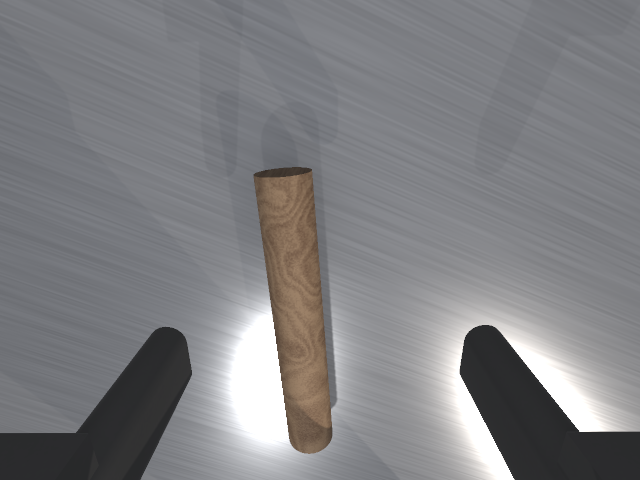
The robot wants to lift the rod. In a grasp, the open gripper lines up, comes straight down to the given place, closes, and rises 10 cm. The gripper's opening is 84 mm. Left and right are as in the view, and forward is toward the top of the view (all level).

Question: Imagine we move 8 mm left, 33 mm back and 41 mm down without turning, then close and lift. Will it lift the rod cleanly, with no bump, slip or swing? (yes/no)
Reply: yes

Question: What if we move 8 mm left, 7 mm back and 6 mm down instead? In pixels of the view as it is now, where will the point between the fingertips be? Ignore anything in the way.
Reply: (301, 360)

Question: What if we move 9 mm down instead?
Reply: (324, 337)
